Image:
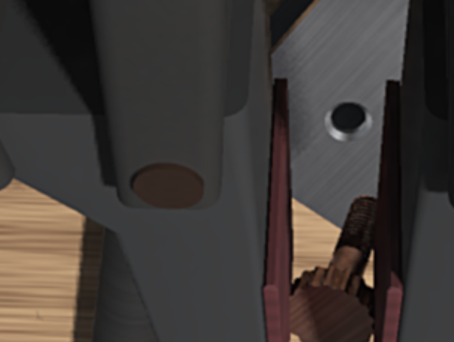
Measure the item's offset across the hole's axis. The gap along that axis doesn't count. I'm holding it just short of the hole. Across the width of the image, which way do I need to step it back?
To the left.

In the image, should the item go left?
Yes

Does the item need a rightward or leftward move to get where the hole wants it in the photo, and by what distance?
Leftward, 2 mm

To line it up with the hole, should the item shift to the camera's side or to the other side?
the other side

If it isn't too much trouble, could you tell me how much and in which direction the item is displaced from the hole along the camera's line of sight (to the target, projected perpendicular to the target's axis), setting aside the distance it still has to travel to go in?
6 mm toward the camera

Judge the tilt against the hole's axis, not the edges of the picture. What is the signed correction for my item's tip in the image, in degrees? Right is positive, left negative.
-13°

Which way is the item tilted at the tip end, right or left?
Right

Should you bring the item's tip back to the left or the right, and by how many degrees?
The left, 13°
